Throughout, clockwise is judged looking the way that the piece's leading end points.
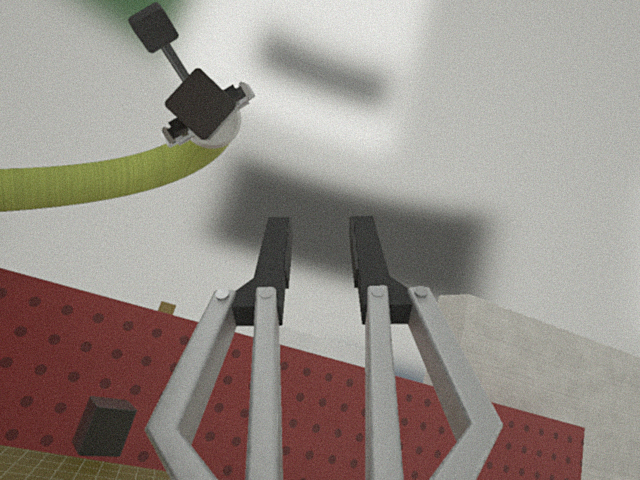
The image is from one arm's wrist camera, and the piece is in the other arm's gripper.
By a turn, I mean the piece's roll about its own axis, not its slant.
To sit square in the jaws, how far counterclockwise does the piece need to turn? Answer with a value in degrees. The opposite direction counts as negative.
15
